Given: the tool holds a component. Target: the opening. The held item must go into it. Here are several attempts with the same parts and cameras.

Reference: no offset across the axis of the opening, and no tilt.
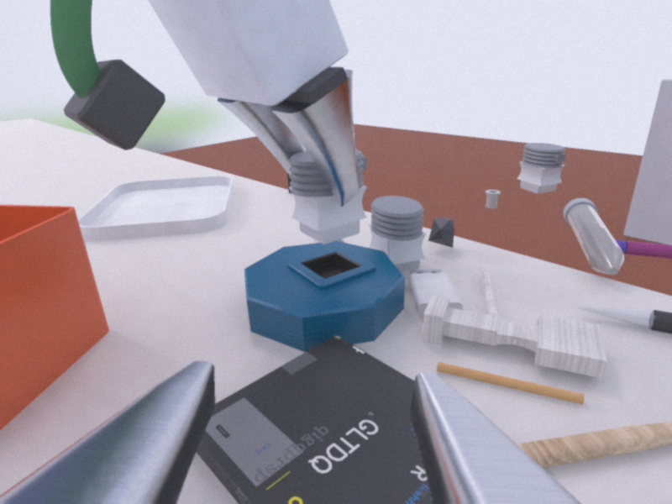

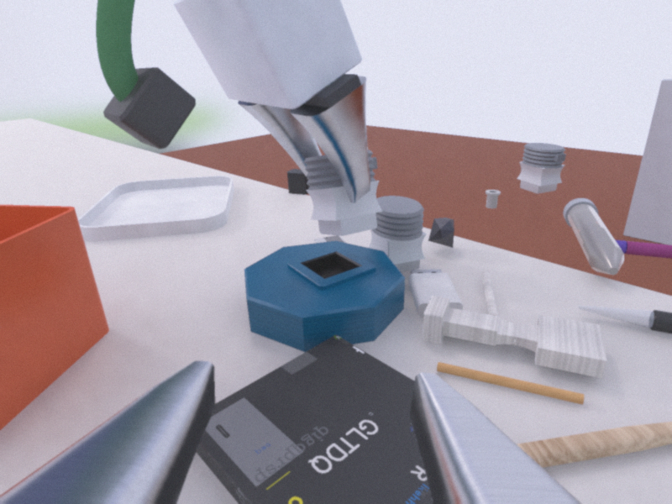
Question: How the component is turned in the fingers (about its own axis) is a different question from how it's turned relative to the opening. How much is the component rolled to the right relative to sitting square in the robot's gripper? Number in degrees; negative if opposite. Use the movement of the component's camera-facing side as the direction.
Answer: 0

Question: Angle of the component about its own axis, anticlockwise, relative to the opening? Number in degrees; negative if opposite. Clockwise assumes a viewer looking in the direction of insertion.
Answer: -1
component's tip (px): [348, 231]
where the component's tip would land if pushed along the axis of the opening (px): [348, 257]
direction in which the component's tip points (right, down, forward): [0.13, 0.98, 0.18]

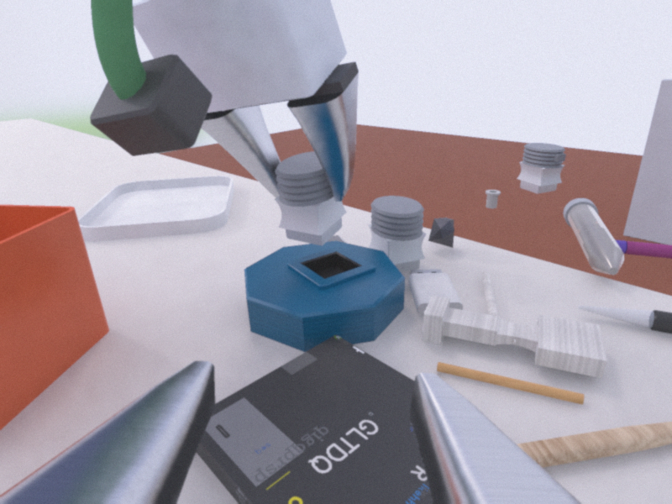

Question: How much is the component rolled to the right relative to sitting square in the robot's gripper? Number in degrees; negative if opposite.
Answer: -1

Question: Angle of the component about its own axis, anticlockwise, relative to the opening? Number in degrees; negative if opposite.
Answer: 27
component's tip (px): [314, 233]
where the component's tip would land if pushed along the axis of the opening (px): [316, 254]
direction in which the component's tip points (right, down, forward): [0.07, 0.87, 0.50]

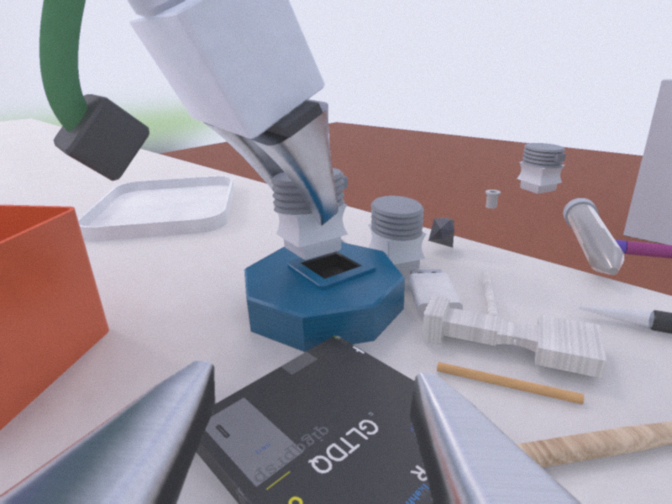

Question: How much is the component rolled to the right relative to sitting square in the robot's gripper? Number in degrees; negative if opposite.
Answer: -2

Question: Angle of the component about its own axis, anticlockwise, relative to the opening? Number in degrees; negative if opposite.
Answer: -2
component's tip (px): [312, 249]
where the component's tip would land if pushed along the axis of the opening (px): [313, 261]
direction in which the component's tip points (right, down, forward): [0.04, 0.92, 0.38]

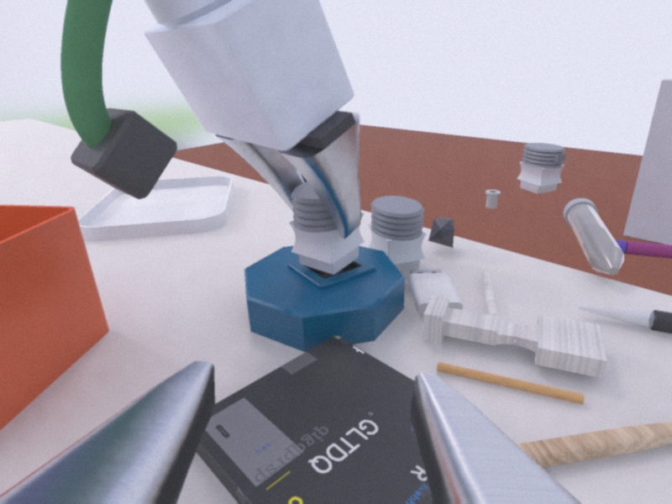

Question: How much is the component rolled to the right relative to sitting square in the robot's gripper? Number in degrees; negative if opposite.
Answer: 15

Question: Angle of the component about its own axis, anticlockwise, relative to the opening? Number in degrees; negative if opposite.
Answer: 19
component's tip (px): [329, 260]
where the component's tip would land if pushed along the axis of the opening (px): [329, 265]
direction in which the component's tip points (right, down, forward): [0.04, 0.89, 0.44]

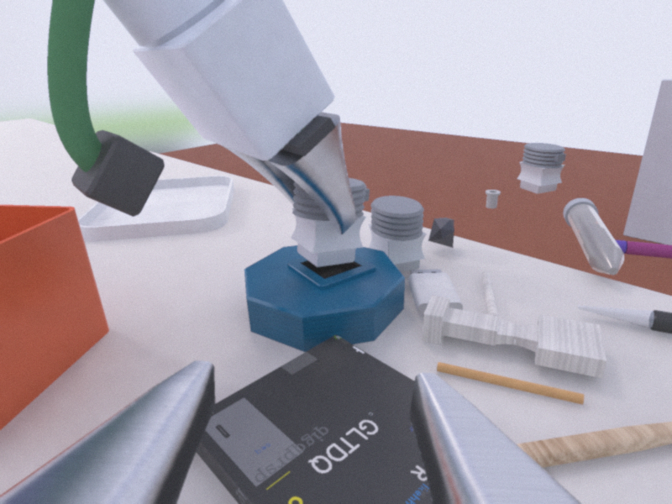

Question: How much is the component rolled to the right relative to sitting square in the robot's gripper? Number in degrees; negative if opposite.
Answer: -5

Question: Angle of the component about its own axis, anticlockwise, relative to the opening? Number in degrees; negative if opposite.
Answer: -5
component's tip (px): [325, 257]
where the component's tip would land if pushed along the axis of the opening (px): [325, 264]
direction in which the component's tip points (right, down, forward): [-0.08, 0.94, 0.33]

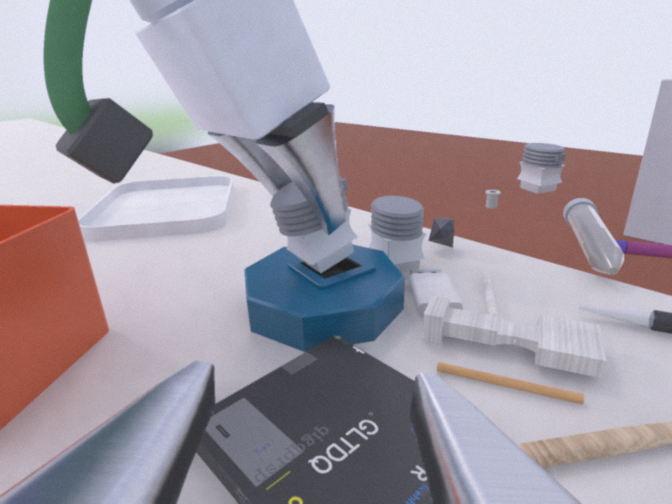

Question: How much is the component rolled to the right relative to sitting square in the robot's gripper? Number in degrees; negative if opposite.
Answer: -1

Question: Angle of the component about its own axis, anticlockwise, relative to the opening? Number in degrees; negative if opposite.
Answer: 0
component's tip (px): [325, 255]
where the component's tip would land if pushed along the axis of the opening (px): [326, 262]
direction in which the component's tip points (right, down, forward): [0.23, 0.81, 0.53]

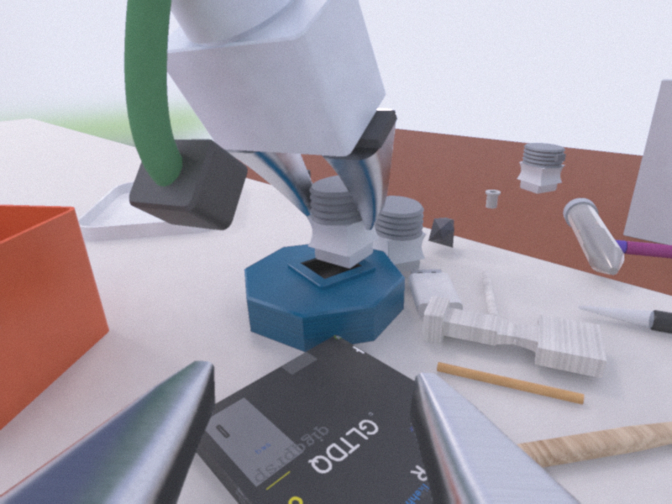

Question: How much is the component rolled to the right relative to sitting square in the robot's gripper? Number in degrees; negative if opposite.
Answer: -3

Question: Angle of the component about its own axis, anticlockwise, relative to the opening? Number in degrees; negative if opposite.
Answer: 19
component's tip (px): [344, 256]
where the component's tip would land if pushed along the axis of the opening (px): [344, 260]
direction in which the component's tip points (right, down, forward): [0.03, 0.91, 0.41]
